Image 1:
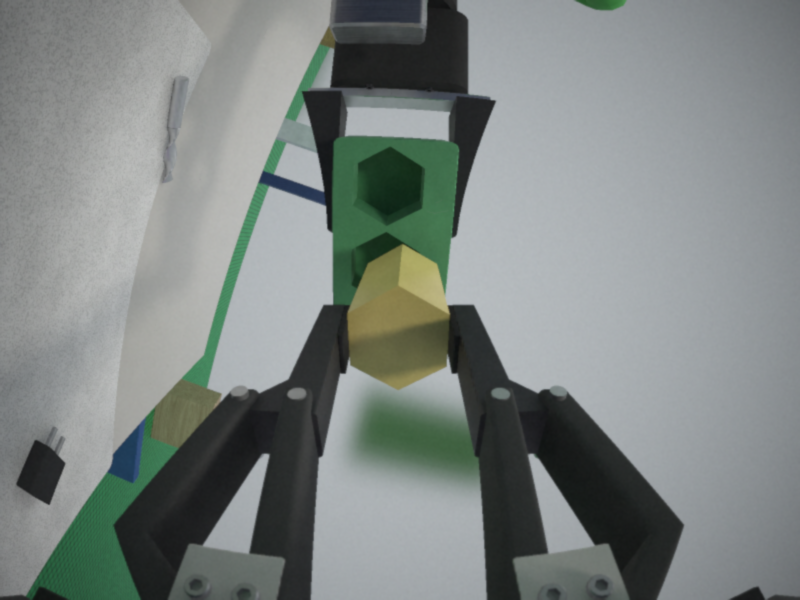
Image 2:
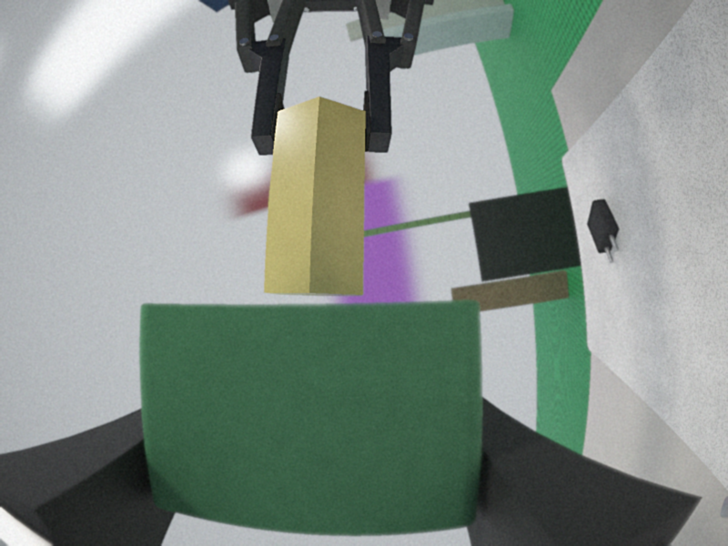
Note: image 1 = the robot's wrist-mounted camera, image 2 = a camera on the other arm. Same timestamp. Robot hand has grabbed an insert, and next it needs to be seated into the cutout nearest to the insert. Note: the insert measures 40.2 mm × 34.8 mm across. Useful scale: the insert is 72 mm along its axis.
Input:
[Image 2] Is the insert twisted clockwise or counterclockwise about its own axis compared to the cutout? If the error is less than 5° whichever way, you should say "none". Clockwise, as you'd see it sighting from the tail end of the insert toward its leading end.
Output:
none

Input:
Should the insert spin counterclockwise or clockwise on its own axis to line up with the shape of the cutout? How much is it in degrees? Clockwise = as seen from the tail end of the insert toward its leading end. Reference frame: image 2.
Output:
3° clockwise

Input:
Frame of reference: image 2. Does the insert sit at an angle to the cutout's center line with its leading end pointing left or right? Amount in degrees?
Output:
1° left

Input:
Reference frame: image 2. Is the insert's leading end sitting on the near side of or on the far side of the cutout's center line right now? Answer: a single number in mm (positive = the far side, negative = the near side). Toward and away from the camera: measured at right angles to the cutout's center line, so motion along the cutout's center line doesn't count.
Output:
4.3

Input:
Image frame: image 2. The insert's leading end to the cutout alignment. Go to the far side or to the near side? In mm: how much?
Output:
4.3 mm to the near side

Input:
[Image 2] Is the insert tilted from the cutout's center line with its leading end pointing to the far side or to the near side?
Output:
far side

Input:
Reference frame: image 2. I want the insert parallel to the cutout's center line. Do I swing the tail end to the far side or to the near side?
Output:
far side
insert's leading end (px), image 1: [402, 282]
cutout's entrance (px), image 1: [384, 269]
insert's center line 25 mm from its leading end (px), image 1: [401, 298]
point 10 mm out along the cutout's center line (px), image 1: [384, 275]
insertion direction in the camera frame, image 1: [0.00, -0.42, 0.91]
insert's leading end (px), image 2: [315, 294]
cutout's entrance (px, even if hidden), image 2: [340, 322]
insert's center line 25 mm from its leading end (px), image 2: [317, 229]
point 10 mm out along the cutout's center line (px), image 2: [340, 294]
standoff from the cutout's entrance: 10.4 mm
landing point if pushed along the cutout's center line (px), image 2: [315, 322]
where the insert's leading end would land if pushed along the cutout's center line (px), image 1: [402, 275]
